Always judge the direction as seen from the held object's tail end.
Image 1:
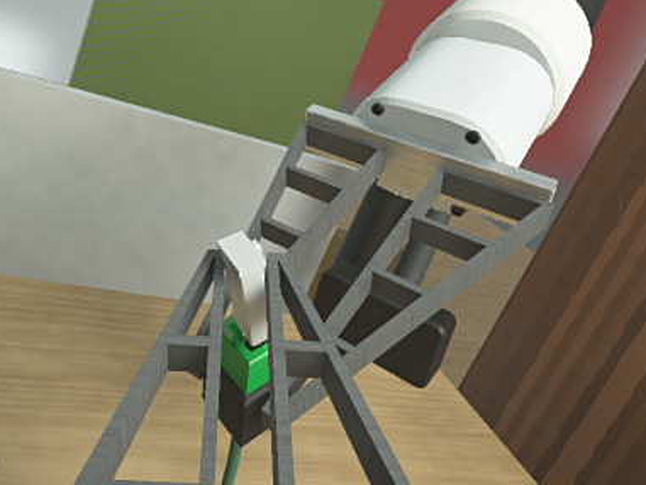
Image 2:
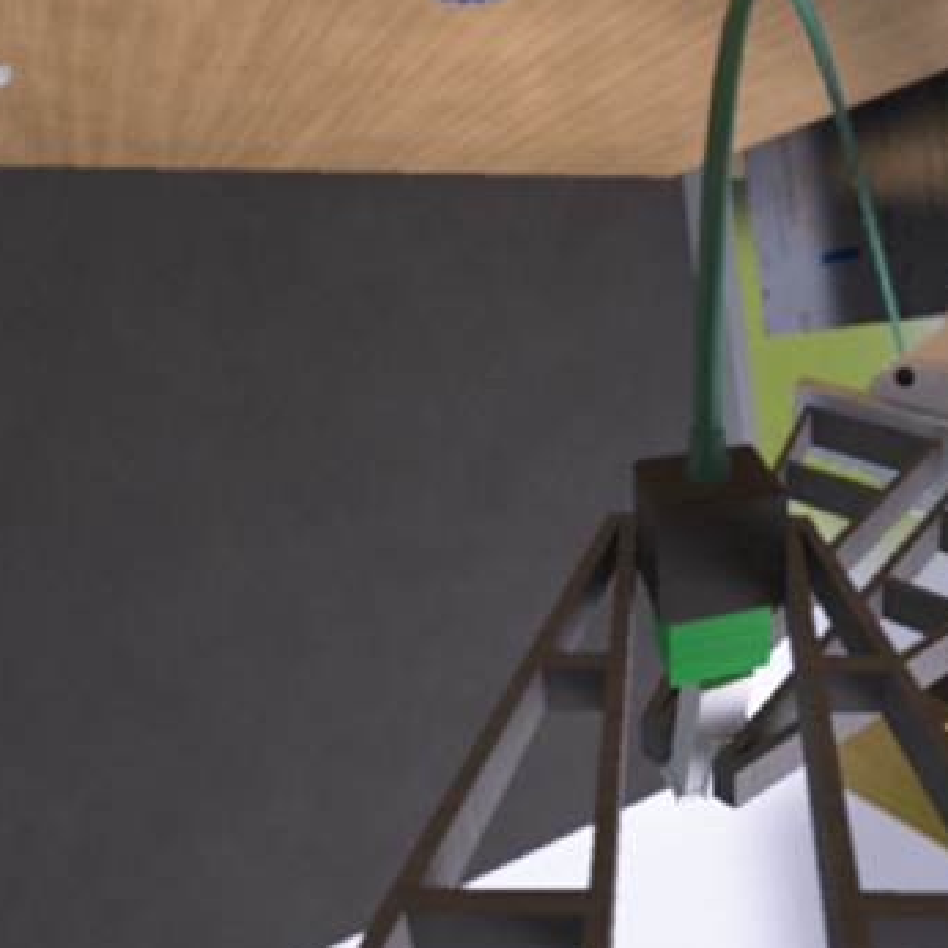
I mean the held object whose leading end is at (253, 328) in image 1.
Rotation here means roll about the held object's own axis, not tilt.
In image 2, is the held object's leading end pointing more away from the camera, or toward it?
toward
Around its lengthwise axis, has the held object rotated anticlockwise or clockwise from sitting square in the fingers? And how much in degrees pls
anticlockwise, 28 degrees
